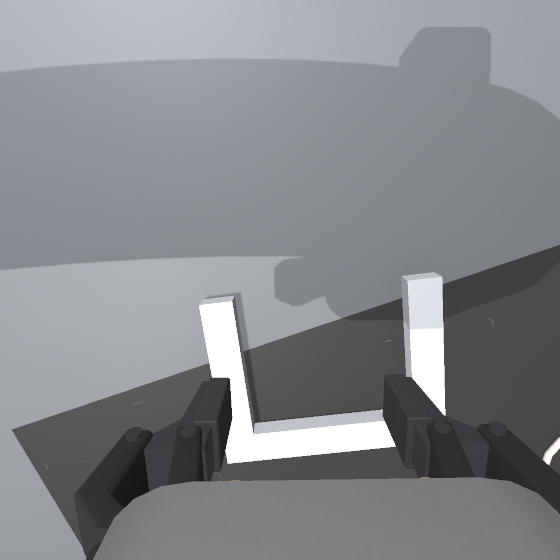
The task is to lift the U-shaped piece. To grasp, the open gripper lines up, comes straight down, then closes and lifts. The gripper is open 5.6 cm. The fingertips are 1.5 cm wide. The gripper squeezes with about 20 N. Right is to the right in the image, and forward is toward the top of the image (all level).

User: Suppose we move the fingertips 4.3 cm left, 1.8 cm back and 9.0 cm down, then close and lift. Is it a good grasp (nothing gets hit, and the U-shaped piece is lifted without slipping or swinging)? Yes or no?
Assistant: Yes

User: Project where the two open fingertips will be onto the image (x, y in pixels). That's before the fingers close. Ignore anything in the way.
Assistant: [181, 345] and [272, 343]

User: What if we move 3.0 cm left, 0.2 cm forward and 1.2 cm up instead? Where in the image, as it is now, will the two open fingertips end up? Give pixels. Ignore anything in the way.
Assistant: [137, 412] and [302, 409]

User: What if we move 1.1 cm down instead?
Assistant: [234, 384] and [376, 381]

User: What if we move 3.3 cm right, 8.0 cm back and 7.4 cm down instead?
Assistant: [305, 451] and [397, 449]

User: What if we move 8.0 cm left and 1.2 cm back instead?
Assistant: [19, 425] and [167, 423]

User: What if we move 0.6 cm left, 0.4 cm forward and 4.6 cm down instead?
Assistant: [230, 339] and [346, 337]

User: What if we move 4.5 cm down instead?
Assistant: [242, 348] and [358, 346]

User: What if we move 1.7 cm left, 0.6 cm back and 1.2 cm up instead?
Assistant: [178, 432] and [341, 429]
